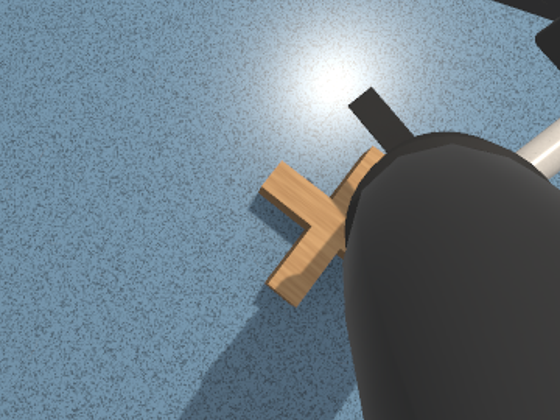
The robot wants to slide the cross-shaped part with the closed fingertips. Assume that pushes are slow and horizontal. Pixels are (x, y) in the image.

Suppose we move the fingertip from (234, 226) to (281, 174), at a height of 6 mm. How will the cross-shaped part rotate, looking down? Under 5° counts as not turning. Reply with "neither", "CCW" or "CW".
CW
